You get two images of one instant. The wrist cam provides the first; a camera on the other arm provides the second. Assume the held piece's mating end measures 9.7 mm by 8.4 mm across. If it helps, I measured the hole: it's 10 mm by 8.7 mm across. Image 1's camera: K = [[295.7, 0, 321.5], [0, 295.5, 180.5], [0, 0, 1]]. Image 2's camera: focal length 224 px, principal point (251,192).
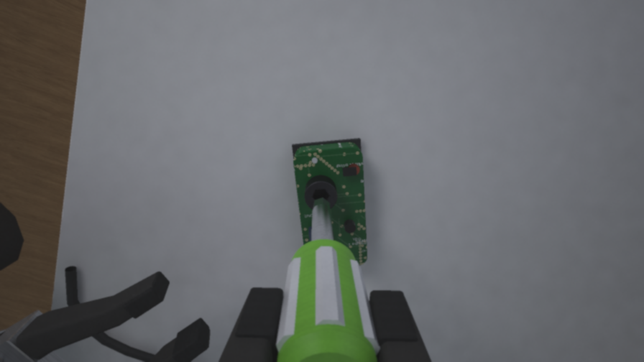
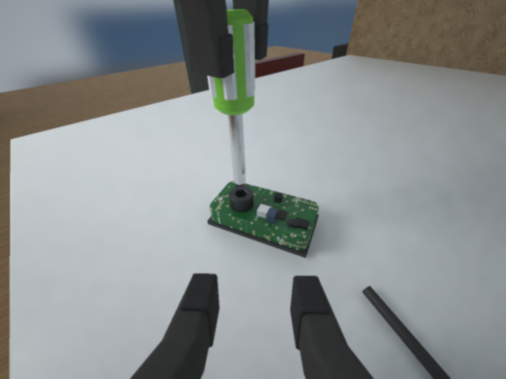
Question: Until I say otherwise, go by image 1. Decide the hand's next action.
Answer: Twist the held piece 14° clockwise, as seen from its rear end. Then push it straight in.
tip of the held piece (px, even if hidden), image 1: (321,204)
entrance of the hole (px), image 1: (320,197)
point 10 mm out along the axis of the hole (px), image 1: (321,203)
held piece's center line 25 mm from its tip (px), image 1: (321,225)
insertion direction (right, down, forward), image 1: [-0.02, -0.32, 0.95]
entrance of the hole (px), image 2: (241,193)
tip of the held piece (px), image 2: (240,181)
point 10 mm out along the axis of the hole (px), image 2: (240,183)
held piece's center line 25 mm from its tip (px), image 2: (238,153)
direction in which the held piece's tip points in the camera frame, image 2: [0.03, 0.76, 0.65]
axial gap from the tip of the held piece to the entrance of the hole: 11.8 mm
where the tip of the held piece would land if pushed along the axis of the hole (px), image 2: (241,193)
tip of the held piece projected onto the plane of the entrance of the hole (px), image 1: (320,197)
